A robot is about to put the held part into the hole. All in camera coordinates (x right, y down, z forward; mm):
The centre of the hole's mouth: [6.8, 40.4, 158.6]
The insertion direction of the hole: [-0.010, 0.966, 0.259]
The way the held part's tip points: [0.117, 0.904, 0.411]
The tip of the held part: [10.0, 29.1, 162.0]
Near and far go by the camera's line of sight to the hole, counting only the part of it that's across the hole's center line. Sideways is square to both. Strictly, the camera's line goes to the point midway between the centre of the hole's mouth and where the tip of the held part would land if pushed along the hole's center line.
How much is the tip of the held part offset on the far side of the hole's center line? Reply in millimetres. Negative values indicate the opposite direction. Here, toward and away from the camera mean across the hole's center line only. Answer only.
6.4
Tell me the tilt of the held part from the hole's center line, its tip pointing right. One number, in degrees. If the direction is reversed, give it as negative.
7
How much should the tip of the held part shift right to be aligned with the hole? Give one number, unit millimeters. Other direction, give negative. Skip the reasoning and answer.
-2.7
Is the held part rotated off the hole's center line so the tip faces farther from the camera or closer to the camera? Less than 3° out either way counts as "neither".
farther
